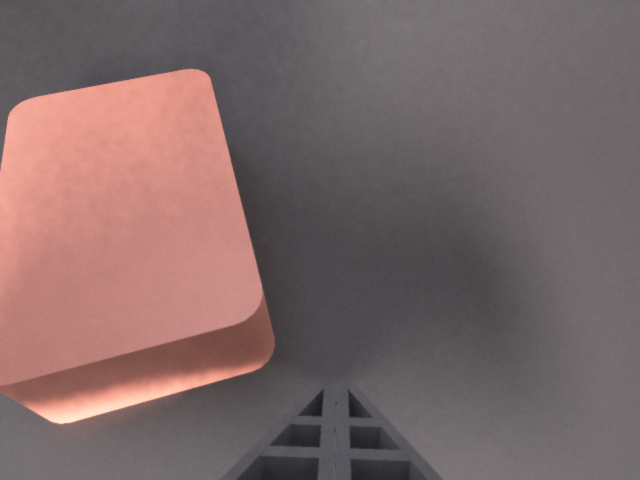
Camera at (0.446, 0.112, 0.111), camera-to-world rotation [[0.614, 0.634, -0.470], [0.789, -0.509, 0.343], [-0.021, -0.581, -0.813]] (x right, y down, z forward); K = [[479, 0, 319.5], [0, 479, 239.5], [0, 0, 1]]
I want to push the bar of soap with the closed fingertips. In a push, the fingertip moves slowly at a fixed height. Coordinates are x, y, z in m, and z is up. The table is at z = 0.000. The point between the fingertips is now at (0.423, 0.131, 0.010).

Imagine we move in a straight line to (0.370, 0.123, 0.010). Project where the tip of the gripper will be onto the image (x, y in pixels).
(178, 258)

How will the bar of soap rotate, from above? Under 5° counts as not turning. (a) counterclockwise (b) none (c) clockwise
b

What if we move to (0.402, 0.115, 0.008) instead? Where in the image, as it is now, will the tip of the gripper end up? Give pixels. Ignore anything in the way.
(216, 377)
